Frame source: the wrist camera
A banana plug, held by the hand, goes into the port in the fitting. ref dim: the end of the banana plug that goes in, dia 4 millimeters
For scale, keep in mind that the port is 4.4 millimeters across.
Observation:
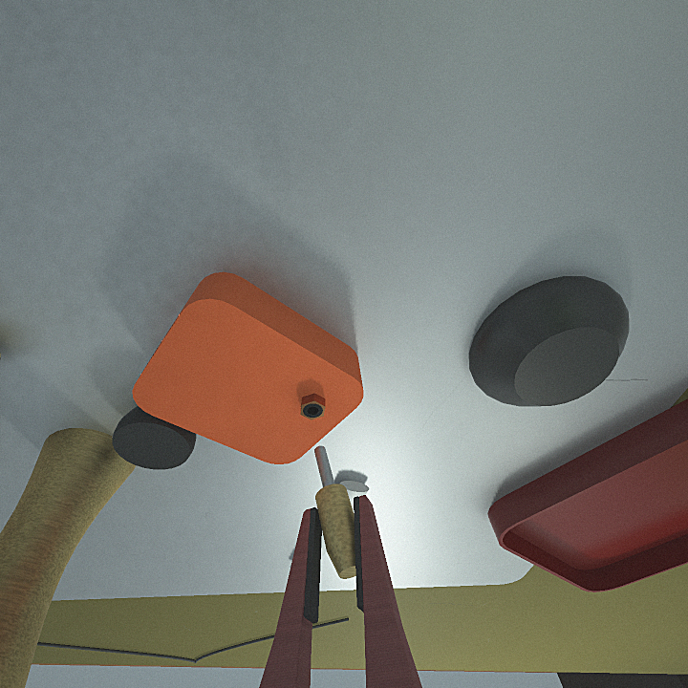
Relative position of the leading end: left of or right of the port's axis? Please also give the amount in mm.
2.4 mm right
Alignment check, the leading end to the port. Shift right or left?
left
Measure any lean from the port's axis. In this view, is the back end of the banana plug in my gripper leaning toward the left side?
No
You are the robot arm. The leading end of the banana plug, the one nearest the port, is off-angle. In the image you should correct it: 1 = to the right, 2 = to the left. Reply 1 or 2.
1
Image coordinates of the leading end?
(319, 448)
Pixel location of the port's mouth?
(312, 410)
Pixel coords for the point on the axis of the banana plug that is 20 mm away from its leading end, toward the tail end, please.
(332, 499)
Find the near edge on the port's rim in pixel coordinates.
(312, 406)
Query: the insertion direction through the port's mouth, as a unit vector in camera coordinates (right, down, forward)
[-0.07, -0.58, 0.81]
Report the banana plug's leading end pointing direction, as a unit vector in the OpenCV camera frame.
[-0.26, -0.56, 0.79]
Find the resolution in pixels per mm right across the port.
2.6
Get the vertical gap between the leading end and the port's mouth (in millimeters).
18.4
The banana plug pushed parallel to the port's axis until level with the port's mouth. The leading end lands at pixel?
(319, 410)
